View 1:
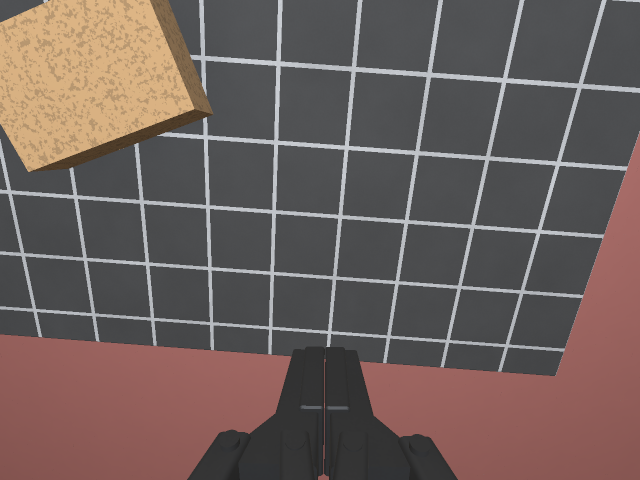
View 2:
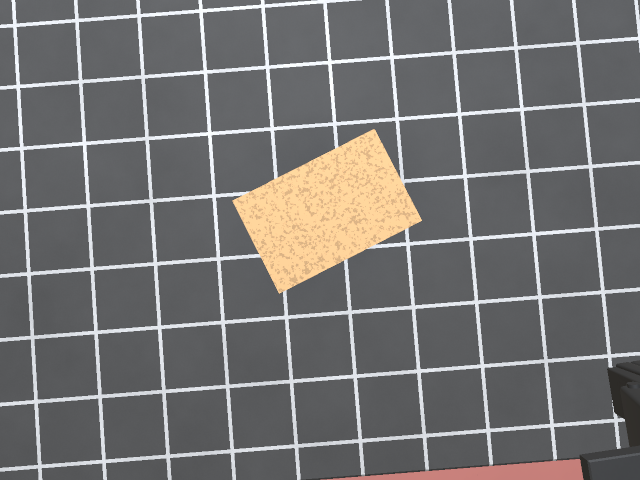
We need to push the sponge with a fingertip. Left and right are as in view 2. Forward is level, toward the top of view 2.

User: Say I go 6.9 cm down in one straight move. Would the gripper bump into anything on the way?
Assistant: No.
